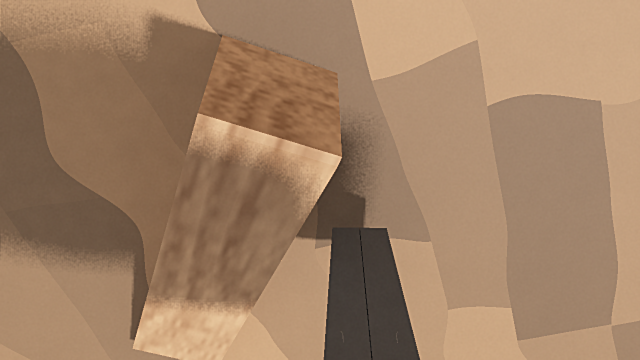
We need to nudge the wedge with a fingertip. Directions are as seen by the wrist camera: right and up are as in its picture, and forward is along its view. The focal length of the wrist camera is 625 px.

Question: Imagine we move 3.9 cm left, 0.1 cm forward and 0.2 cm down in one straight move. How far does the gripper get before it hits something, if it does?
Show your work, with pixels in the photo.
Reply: Path of the gripper's tip: (357, 245) to (186, 251)
Height above the table: 0.8 cm to 0.8 cm
After 1.2 cm, a finger hits the wedge at (276, 263).
Answer: About 1.2 cm

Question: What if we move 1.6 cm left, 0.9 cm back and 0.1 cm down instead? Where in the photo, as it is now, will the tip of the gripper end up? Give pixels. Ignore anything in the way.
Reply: (283, 252)

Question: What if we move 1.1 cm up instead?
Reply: (357, 197)
